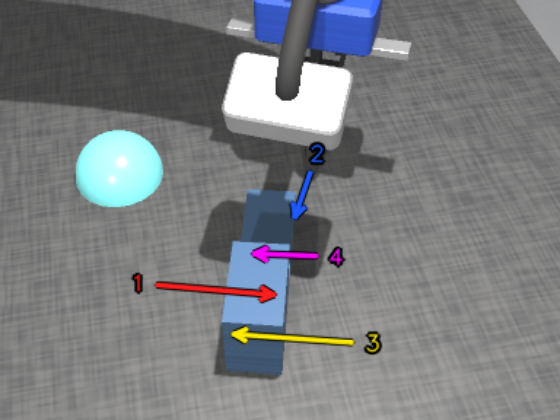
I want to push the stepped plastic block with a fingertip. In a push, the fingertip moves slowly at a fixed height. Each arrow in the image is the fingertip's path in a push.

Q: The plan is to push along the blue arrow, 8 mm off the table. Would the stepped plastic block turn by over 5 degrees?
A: No.
